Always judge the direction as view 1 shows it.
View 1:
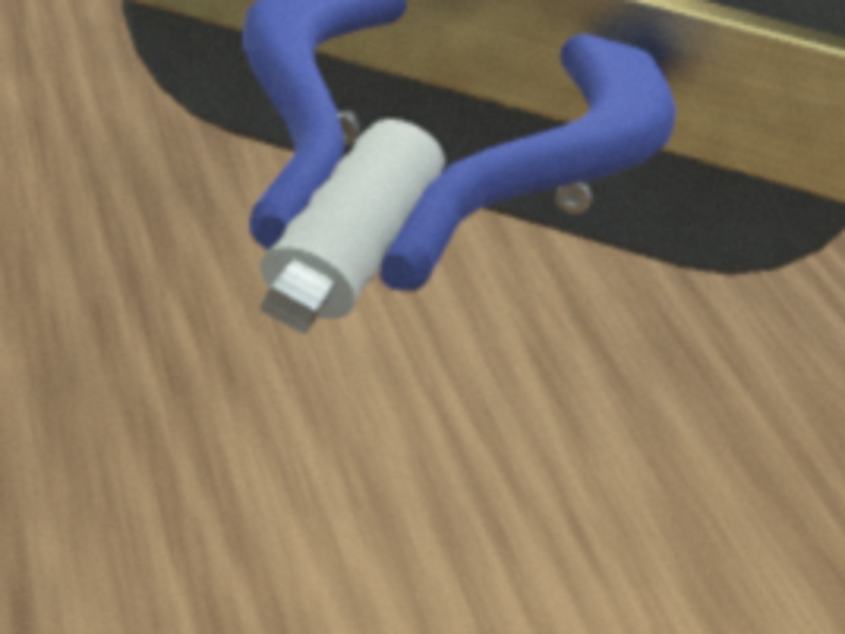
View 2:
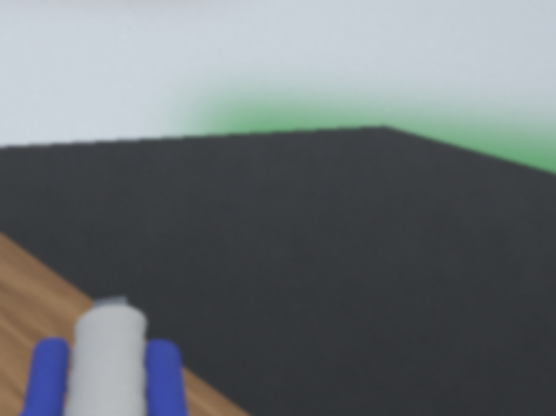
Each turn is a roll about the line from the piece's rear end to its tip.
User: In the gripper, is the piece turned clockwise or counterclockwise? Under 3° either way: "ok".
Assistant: clockwise
